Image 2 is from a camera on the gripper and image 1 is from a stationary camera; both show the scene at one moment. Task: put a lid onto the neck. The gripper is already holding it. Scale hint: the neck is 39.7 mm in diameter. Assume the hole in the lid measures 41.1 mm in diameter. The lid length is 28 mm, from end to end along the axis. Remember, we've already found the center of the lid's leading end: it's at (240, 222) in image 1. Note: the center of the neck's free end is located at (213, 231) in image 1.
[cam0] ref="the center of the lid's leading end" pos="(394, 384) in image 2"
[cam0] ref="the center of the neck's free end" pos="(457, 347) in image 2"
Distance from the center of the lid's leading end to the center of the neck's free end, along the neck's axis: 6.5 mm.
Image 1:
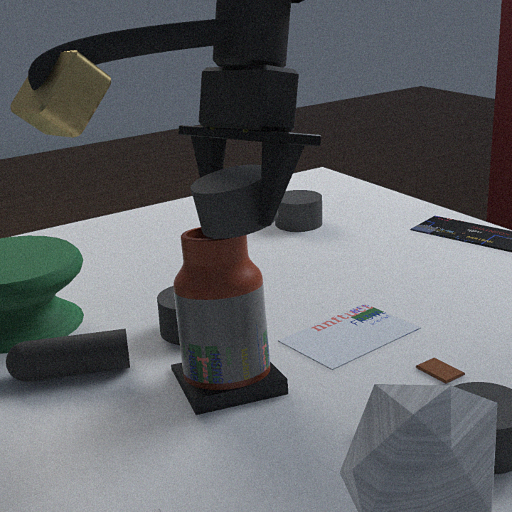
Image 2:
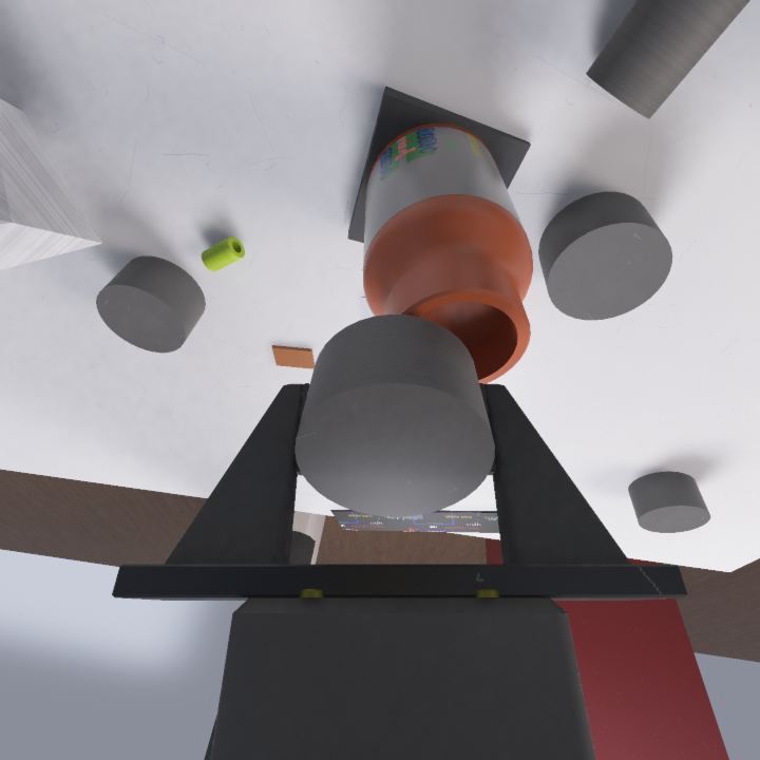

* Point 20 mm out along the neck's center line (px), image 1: (210, 199)
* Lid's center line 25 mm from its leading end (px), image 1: (230, 182)
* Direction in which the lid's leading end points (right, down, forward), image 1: [0.22, 0.90, 0.38]
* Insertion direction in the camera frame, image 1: [0.08, 0.96, 0.26]
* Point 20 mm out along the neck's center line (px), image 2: (467, 405)
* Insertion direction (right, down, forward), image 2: [0.00, -0.76, 0.65]
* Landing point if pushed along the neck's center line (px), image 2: (393, 367)
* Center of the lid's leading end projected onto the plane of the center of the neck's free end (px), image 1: (241, 233)

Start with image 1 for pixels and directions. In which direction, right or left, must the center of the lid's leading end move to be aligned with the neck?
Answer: Left

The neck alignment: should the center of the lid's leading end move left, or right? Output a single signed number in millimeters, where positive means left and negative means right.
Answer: 16

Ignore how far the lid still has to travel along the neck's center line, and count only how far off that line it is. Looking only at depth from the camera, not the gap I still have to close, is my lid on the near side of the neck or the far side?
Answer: It's on the near side.

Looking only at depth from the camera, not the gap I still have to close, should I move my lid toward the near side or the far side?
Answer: Toward the far side.

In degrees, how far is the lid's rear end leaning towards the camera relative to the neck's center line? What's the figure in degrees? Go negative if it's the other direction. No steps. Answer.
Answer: 7

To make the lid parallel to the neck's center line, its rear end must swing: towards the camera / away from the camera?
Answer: Away

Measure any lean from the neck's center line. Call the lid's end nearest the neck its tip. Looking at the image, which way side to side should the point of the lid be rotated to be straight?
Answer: Left

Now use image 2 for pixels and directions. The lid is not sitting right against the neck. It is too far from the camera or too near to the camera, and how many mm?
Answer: Too far from the camera, by 6 mm.

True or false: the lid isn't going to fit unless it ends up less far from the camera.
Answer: True
